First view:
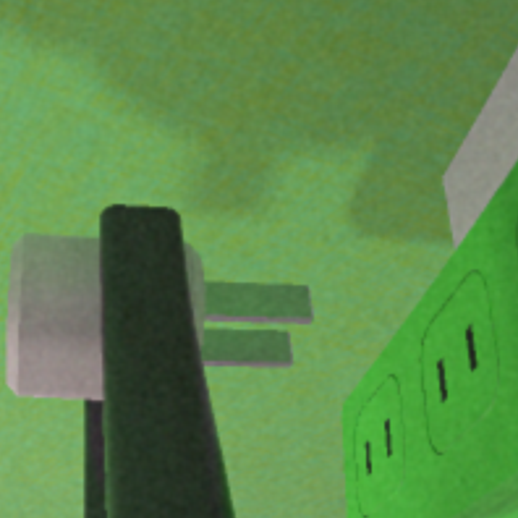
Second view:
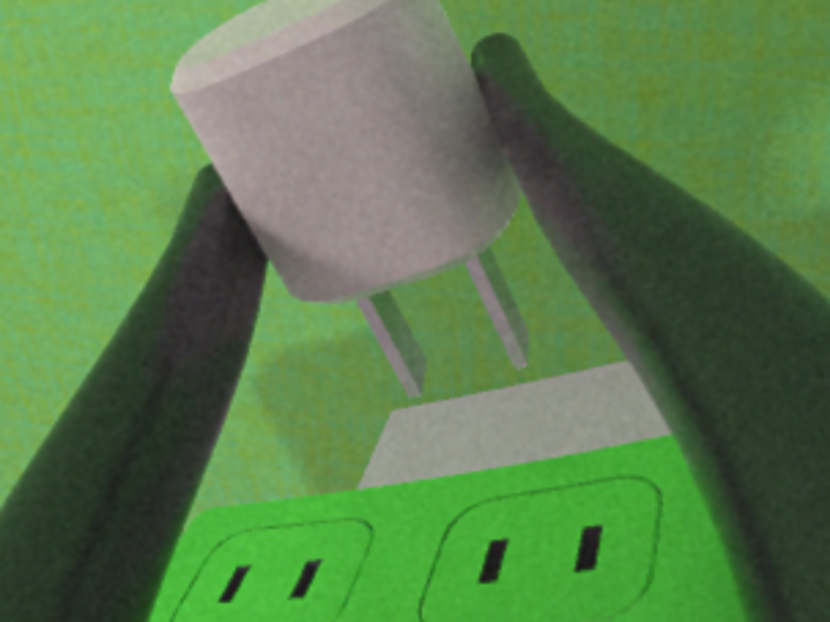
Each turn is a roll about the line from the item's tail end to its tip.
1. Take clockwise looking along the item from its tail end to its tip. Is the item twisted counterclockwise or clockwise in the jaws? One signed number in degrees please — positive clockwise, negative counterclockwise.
9
